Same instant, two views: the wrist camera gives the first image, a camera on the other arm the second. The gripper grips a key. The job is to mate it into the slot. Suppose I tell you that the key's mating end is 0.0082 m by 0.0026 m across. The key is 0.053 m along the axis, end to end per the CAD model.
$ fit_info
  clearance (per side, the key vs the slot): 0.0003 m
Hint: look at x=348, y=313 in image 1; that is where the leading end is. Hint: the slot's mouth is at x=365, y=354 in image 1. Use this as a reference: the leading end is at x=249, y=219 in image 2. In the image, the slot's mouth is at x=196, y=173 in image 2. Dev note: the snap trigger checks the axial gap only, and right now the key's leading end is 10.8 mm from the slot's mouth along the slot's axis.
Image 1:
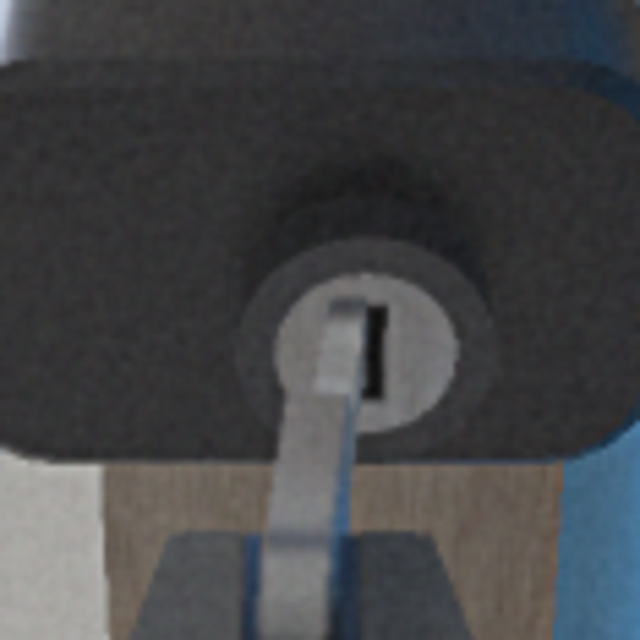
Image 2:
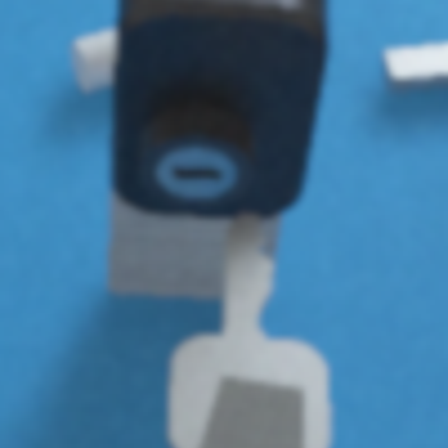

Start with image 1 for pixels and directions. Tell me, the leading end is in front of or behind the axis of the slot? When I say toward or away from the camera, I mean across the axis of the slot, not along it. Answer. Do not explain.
In front
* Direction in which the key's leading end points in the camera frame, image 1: [0.08, -0.52, 0.85]
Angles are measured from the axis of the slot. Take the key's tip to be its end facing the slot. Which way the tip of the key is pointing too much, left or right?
It points too much to the right.
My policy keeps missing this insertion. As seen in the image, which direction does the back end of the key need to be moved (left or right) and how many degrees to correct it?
Right, 4 degrees
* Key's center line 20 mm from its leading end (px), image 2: x=249, y=308
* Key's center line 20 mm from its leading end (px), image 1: x=330, y=458
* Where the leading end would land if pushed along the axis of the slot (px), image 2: x=250, y=170
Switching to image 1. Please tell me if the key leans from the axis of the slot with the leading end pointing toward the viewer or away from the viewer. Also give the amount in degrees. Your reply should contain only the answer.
0°
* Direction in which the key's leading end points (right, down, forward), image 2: [0.05, -0.75, 0.66]
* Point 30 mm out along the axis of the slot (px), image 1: x=374, y=569
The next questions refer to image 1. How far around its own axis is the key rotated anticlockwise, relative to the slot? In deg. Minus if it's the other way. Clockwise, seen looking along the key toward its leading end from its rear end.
0
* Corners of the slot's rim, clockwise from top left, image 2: x=172, y=166, x=221, y=169, x=220, y=180, x=171, y=177
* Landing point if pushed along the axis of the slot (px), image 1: x=346, y=245
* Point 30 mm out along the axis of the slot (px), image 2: x=191, y=311
